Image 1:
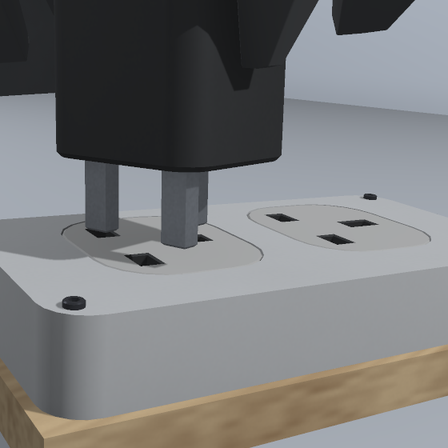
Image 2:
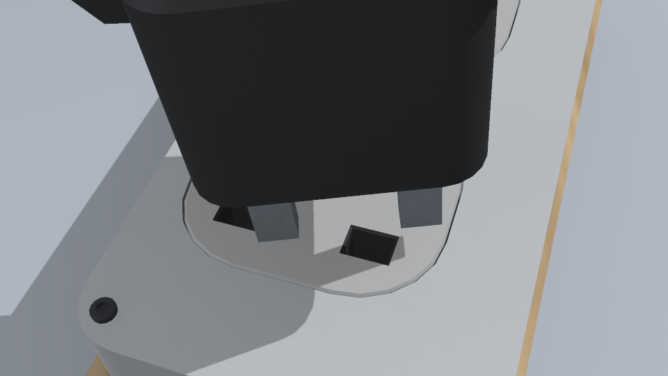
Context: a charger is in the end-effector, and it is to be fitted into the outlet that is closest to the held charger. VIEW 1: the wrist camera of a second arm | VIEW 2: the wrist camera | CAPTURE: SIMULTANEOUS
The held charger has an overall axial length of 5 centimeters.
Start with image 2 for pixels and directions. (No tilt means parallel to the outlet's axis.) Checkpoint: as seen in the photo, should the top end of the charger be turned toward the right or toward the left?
right

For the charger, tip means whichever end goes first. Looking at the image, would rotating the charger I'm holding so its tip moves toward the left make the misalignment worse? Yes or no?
No

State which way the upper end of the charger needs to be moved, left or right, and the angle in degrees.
Right, 4 degrees

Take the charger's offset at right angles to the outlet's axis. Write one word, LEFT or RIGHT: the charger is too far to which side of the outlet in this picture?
RIGHT

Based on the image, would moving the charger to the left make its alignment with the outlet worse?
No

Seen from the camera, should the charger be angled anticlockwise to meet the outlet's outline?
No

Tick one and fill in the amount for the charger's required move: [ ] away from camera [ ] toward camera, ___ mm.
Away from camera, 2 mm

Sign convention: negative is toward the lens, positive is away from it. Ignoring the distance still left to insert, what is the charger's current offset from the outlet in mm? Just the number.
-2

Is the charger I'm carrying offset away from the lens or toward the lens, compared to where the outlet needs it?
It's offset toward the lens.
